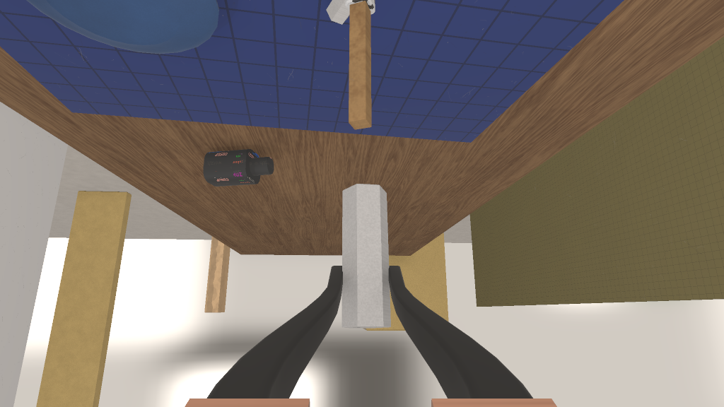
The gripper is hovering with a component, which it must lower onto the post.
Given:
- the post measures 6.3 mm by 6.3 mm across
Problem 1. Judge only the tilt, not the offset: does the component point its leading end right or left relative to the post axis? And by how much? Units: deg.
left, 0.6°

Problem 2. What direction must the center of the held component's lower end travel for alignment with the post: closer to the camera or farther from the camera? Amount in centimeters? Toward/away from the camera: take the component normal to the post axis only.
closer, 0.39 cm

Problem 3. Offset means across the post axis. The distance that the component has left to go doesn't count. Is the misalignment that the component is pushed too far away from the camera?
Yes

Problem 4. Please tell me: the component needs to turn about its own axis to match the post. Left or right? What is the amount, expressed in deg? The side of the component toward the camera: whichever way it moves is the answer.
right, 0.8°

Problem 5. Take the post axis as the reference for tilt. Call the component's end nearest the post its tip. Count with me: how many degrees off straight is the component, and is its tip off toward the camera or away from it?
4.1 degrees, away from the camera.

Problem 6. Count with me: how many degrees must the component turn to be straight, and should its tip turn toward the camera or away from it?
4.1 degrees, toward the camera.
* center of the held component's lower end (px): (364, 191)
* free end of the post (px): (360, 124)
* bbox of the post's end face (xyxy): [348, 119, 371, 129]
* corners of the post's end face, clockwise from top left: (348, 122), (365, 119), (371, 127), (354, 129)
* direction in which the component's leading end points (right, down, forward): [-0.01, -0.94, 0.33]
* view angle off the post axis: 63.6°
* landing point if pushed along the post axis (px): (364, 129)
